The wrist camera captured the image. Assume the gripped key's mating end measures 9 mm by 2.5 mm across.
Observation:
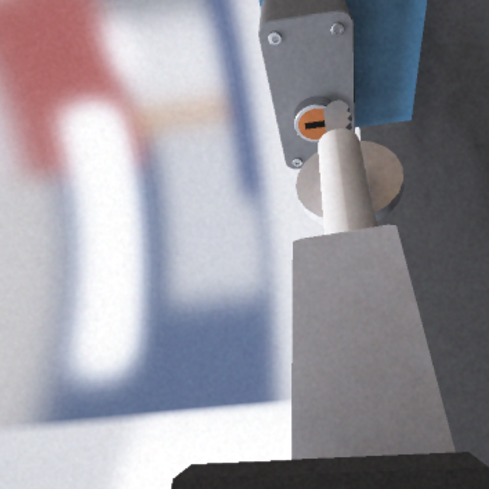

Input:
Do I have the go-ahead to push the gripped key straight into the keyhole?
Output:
Not yet. Tilt the gripped key's back end 2 degrees to the right, pivoting on its leading end. Twist it 8 degrees clockwise, as seen from its back end. Shift the gripped key 8.1 mm to the left and 12.9 mm further from the camera. Then slide it straight in.
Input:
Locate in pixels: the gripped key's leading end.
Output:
(336, 103)
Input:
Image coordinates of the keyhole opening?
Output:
(317, 124)
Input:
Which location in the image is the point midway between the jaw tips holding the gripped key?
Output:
(345, 170)
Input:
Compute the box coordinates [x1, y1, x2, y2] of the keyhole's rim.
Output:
[304, 119, 330, 129]
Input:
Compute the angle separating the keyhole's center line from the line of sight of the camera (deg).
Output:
37 degrees
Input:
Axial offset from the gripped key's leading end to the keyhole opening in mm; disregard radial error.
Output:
7.9 mm
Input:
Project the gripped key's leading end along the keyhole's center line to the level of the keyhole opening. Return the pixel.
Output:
(333, 91)
